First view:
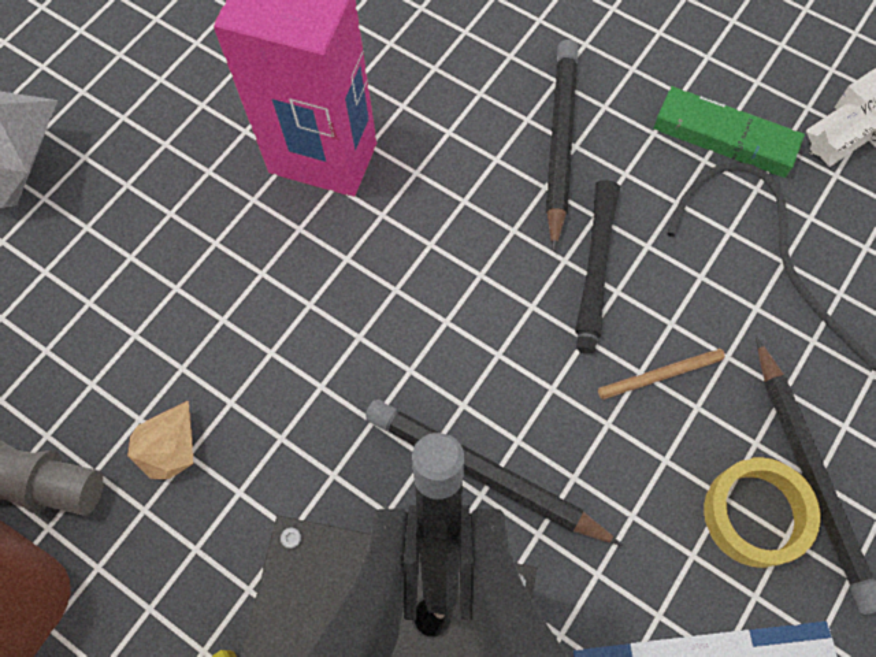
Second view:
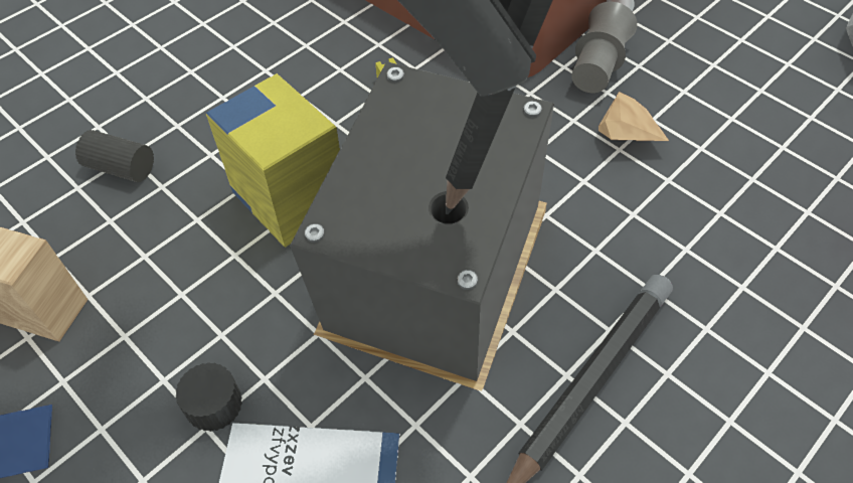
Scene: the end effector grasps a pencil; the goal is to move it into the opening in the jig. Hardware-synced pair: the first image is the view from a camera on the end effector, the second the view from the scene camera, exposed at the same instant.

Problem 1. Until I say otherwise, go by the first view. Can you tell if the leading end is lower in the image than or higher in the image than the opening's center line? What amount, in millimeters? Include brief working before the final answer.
Leading end at (440, 617), opening at (432, 616)
Gap along the axis ≈ 0.3 mm
Pushed straight in, it lands at (440, 617)
Its miss has a component of 0.4 px toward the bottom of the picture
Scale that way ≈ 3.95 px/mm
Offset = 0.4 / 3.95 = 0.1 mm
So: 0.1 mm lower

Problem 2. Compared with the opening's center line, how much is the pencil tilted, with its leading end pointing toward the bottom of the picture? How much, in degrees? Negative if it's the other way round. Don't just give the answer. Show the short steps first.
Leading end at (440, 617)
50 mm back along its center line: (439, 554)
If it were straight, that would be at (459, 610)
The difference has a component of 56.3 px toward the top of the picture
At about 4.84 px/mm, that's 56.3 / 4.84 = 11.6 mm
Its rear end leans asin(11.6 / 50) = 13° that way, so its leading end points toward the bottom of the picture
So: +13

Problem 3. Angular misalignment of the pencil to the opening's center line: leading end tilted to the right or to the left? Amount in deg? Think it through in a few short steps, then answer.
Leading end at (440, 617)
50 mm back along its center line: (439, 554)
If it were straight, that would be at (459, 610)
The difference has a component of 19.5 px to the left
At about 4.62 px/mm, that's 19.5 / 4.62 = 4.2 mm
Its rear end leans asin(4.2 / 50) = 5° that way, so its leading end points to the right
So: 5° right

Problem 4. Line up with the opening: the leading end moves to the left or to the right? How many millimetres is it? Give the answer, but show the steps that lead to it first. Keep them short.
Leading end at (440, 617), opening at (432, 616)
Gap along the axis ≈ 0.3 mm
Pushed straight in, it lands at (440, 617)
Its miss has a component of 7.7 px to the right
Scale that way ≈ 3.72 px/mm
Offset = 7.7 / 3.72 = 2.1 mm
So: 2.1 mm left

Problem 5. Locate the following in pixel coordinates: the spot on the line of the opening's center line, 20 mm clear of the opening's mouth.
(438, 614)

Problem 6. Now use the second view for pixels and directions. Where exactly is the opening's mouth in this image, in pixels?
(448, 207)

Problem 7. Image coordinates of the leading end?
(447, 213)

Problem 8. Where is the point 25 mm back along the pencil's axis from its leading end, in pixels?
(468, 158)

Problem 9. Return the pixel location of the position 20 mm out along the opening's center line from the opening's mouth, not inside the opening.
(447, 166)

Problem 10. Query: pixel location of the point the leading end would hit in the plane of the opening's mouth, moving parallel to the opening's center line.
(447, 213)

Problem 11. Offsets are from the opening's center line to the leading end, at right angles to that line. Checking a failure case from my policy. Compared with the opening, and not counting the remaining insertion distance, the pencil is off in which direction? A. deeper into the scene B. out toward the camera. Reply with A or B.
B

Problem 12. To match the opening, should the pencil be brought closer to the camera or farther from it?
Farther
